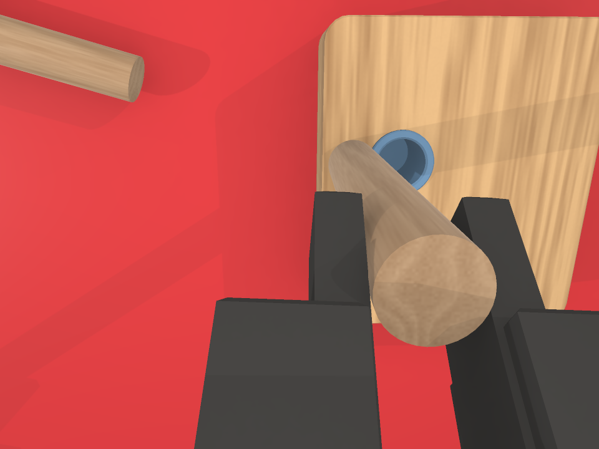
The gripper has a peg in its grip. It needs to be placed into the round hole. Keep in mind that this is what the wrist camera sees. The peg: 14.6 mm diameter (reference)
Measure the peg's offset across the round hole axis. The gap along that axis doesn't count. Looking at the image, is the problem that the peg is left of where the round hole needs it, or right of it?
It's left of it.
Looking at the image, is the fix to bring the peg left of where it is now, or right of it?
The fix is to bring it right.
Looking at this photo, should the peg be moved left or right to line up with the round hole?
It should be moved right.
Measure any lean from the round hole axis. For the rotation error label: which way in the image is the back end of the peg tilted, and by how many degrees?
Left, 2°
